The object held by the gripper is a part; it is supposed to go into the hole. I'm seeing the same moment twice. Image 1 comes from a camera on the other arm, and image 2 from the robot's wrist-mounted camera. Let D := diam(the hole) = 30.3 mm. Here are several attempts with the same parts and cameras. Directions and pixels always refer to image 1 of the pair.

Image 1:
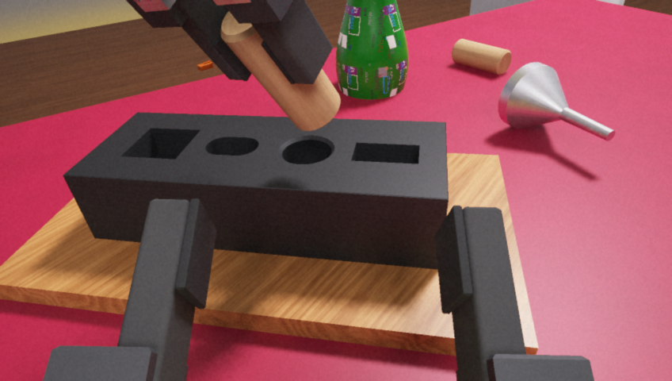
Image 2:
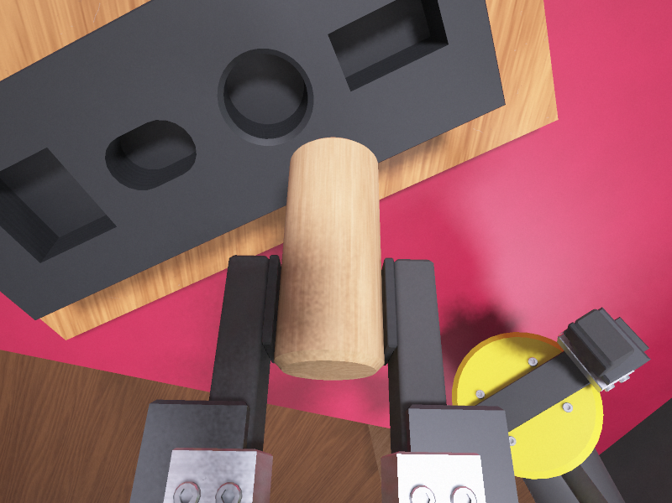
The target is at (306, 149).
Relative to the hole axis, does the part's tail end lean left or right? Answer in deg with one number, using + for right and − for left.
-25

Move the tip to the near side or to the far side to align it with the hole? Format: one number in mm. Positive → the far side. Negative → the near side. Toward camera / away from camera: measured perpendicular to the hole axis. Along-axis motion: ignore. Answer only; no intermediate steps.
21

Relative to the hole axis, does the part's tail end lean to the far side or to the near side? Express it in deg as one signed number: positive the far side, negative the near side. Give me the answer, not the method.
-19

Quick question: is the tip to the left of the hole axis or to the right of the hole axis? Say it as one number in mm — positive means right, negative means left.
9

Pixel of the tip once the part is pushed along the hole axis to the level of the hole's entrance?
(322, 166)

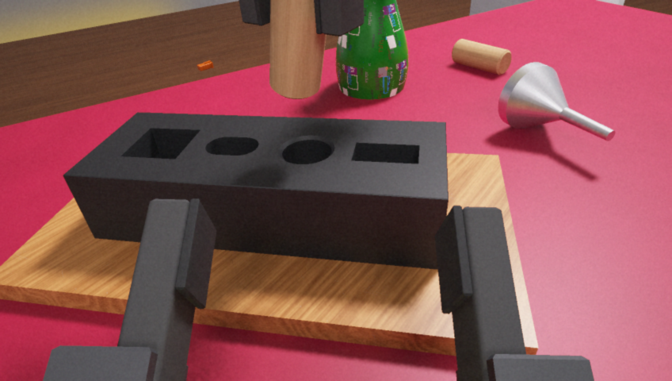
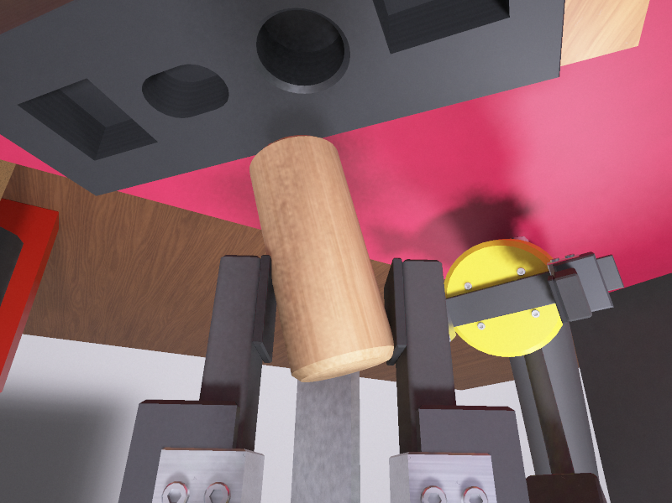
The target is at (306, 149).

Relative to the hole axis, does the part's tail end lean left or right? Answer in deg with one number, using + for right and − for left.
9

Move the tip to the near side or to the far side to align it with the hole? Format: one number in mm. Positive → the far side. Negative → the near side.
3

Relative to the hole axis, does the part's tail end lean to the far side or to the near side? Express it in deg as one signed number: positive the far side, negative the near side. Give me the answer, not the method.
-13

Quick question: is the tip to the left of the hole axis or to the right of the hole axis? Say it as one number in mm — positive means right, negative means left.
-3

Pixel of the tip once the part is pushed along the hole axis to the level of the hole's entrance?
(302, 152)

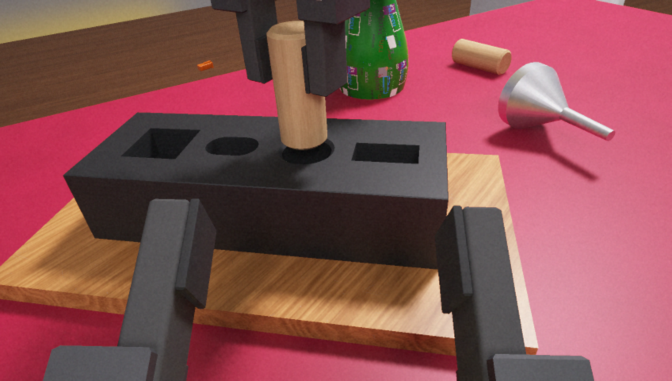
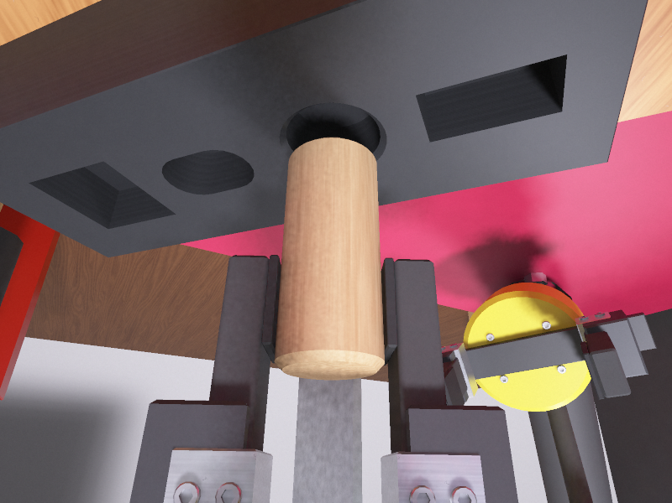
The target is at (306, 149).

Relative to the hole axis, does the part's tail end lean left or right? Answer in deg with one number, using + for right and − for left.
0

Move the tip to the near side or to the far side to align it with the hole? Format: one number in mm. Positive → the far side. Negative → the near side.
1

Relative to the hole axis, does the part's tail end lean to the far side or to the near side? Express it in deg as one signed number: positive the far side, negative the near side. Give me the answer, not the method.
0

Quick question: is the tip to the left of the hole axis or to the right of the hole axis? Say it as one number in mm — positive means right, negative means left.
-1

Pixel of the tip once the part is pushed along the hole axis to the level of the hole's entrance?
(305, 149)
